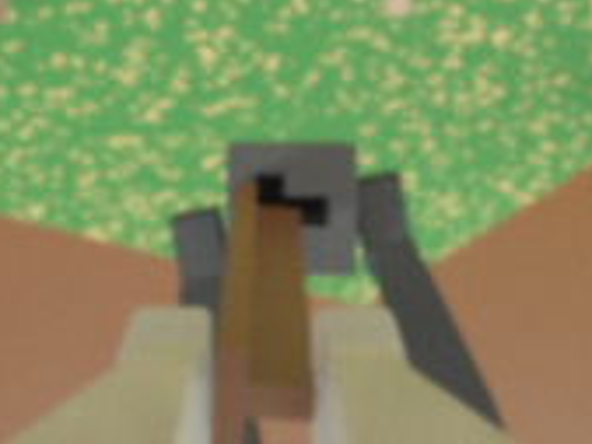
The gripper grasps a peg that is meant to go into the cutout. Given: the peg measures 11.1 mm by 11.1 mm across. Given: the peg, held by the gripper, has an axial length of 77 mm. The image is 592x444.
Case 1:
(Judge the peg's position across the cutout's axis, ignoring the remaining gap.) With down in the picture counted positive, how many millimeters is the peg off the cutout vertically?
1.1 mm

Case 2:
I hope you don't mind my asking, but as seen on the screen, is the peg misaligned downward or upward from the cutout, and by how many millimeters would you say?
Downward, 1.1 mm

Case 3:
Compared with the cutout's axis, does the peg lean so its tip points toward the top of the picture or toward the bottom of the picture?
Up

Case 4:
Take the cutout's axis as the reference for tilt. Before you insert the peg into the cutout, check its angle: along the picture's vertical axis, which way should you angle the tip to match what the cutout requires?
Down

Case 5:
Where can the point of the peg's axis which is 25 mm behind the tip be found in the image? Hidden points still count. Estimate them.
(264, 260)

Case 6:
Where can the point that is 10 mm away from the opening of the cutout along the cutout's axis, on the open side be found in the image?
(292, 214)

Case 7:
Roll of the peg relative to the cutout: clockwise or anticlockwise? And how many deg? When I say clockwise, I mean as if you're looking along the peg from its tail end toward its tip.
Clockwise, 5 degrees

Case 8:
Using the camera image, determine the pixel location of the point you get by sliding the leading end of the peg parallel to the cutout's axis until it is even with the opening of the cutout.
(265, 217)

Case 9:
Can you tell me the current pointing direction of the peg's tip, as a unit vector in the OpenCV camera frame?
[0.00, -0.24, 0.97]

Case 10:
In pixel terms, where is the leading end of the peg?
(265, 218)

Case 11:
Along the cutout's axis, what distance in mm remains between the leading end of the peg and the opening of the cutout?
Can't tell exactly when looking along the axis: roughly 0 to 11 mm. A side view would settle it.

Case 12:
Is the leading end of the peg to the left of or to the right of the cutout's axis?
Left

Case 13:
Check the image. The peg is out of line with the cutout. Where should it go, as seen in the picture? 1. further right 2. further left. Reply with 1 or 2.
1

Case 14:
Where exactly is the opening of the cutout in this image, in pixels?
(291, 210)

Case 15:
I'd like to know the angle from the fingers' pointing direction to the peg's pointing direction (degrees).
1 degree
